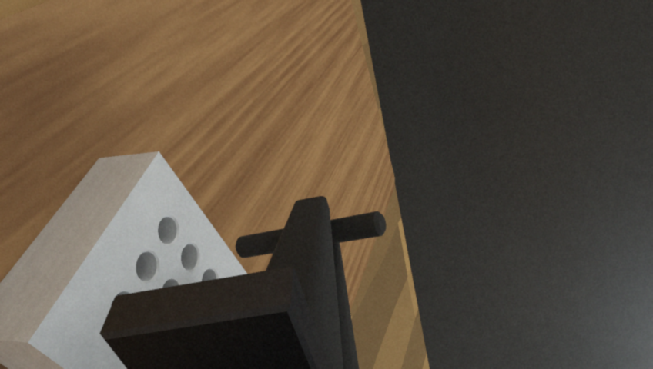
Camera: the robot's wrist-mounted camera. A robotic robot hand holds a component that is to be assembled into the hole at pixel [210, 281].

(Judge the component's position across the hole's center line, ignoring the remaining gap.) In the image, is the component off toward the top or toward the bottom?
Top
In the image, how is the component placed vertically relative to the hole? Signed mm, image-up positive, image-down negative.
+10.0 mm
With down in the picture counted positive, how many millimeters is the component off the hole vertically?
-10.0 mm
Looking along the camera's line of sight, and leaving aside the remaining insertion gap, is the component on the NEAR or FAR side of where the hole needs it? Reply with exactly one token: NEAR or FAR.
NEAR
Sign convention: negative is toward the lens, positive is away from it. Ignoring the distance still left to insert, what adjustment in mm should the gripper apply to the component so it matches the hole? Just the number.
6.0
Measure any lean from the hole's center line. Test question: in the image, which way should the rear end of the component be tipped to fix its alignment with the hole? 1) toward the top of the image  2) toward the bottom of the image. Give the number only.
2
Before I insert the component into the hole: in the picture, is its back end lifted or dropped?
Lifted
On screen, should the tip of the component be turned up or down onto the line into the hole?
up
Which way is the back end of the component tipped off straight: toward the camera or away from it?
The back end is tipped toward the camera.
